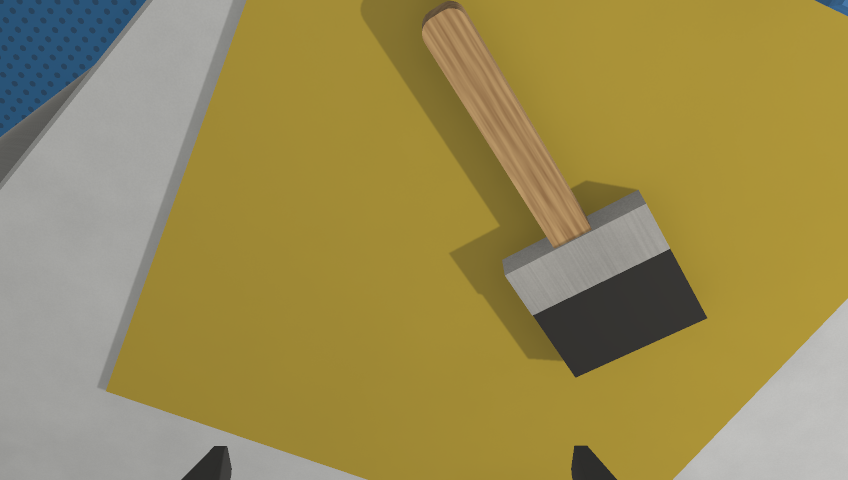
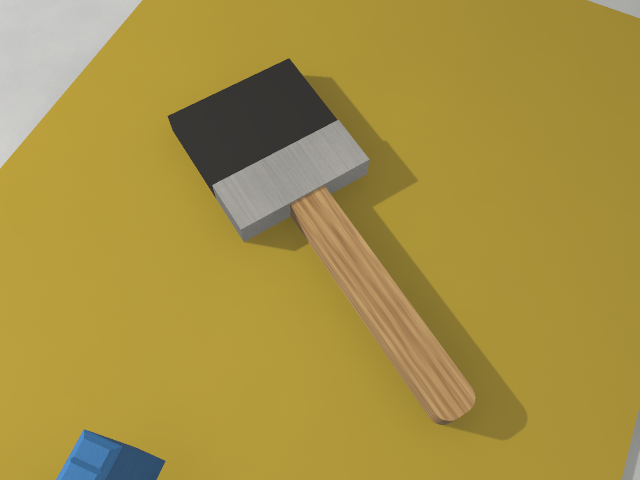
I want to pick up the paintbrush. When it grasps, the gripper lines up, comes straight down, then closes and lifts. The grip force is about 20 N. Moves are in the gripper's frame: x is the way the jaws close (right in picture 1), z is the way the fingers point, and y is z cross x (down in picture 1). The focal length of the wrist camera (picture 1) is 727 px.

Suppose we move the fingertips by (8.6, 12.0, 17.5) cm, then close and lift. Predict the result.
It slips out as the fingers close.

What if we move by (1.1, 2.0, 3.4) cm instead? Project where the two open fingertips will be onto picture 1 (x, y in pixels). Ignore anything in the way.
(312, 412) and (584, 411)

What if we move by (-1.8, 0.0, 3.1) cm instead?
(185, 359) and (475, 358)
